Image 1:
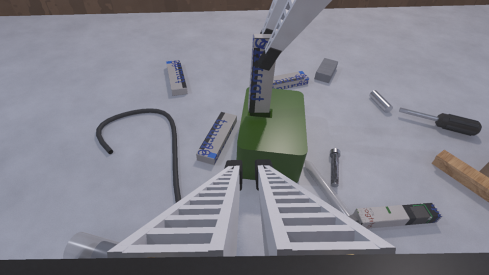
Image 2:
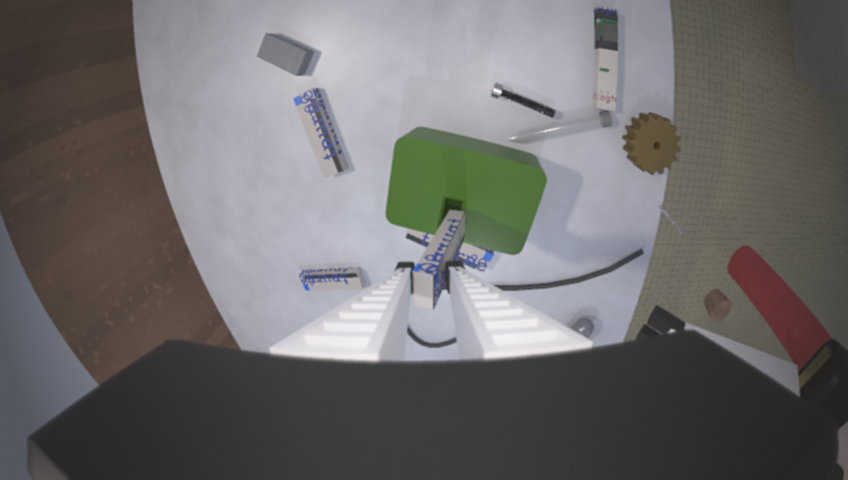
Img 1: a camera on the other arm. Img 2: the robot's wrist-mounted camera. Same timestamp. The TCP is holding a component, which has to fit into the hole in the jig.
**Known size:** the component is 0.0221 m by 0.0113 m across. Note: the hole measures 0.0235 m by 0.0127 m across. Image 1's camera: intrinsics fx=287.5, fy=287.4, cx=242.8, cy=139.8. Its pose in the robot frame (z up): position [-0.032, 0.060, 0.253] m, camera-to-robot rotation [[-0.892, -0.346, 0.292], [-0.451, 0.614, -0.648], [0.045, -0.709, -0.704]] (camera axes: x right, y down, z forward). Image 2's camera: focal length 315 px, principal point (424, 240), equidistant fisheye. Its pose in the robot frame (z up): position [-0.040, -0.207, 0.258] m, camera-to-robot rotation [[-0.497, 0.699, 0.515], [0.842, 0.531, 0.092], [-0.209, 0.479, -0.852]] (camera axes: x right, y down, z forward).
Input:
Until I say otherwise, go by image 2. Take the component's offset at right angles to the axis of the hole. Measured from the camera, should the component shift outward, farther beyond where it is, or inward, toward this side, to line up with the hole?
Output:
Inward
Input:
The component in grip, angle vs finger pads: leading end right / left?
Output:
Right
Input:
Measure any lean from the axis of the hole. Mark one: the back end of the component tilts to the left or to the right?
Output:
left
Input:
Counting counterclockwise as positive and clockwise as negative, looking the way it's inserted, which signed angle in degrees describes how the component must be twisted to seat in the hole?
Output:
-11°
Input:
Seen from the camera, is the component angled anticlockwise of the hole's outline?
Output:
Yes
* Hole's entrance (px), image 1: (260, 112)
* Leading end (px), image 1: (258, 110)
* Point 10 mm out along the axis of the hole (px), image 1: (260, 105)
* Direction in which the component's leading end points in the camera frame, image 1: [-0.05, 0.77, 0.63]
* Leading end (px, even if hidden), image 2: (457, 224)
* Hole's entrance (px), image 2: (450, 215)
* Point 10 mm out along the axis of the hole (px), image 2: (448, 221)
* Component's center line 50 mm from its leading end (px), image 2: (439, 260)
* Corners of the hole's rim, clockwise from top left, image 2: (445, 198), (462, 203), (455, 231), (439, 226)
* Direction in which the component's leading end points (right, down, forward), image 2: [0.30, -0.46, 0.84]
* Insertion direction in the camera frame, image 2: [0.21, -0.48, 0.85]
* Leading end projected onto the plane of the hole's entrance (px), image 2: (458, 220)
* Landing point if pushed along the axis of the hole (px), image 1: (257, 115)
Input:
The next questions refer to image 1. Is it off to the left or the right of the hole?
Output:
left
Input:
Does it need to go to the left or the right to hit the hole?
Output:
right
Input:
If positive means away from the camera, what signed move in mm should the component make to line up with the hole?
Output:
+6.4 mm
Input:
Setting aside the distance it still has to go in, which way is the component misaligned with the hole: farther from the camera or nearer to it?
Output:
Nearer
